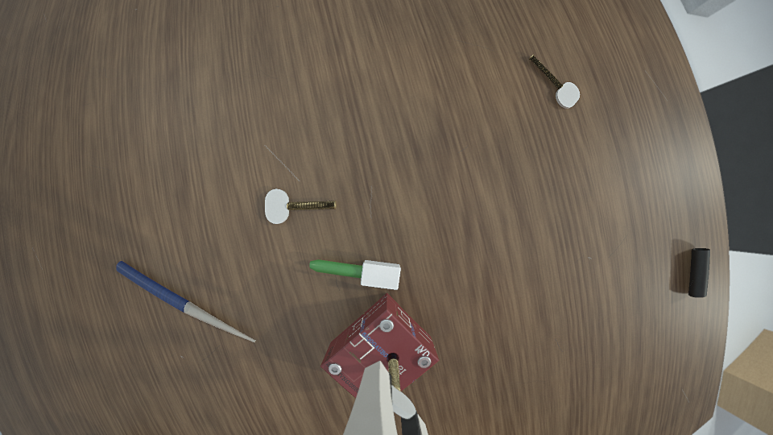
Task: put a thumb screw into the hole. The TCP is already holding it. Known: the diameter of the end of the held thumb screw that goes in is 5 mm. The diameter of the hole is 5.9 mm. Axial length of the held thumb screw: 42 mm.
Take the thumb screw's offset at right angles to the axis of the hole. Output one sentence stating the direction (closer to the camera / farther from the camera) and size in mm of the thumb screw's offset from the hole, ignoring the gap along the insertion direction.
The thumb screw is 2.6 mm farther from the camera.
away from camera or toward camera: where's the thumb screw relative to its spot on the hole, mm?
away from camera, 2.6 mm
